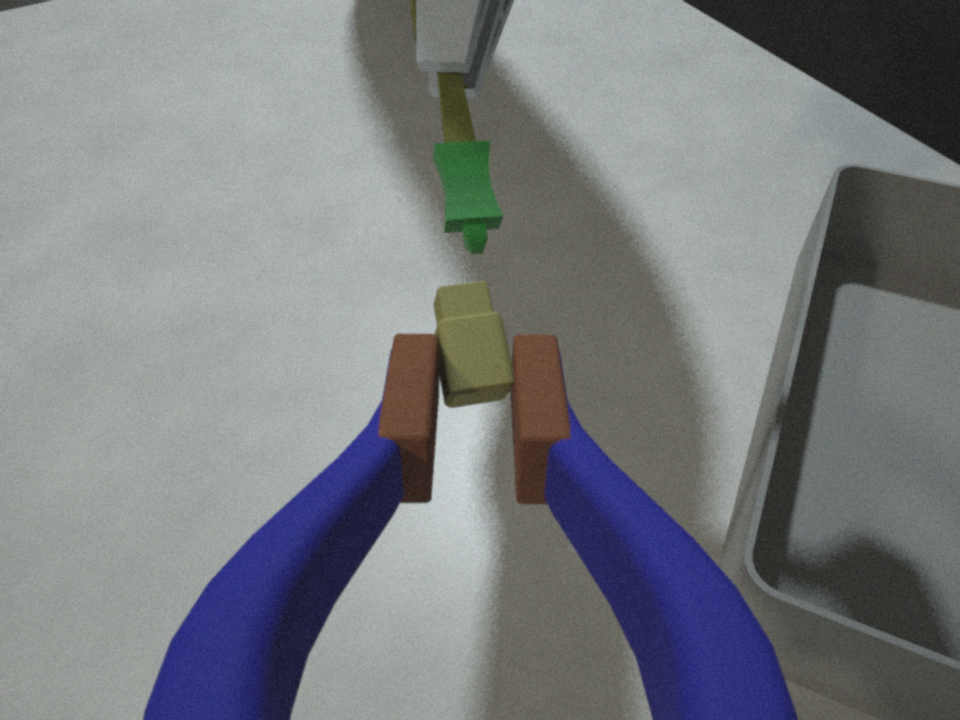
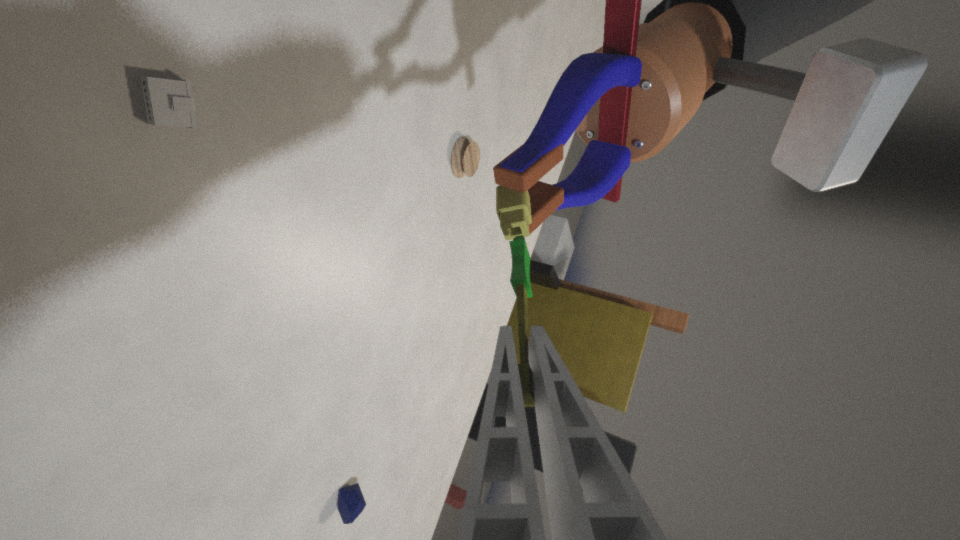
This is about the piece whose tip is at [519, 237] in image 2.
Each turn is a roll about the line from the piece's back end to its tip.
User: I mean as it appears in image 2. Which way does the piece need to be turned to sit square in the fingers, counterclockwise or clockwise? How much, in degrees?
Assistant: 19° clockwise
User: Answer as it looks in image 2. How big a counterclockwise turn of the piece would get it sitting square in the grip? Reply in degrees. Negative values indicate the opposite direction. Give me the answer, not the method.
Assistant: -19
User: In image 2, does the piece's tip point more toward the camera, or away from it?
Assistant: away
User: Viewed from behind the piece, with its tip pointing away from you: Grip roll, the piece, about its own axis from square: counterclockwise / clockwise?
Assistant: counterclockwise
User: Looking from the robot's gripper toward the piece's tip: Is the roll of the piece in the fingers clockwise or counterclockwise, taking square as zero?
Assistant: counterclockwise
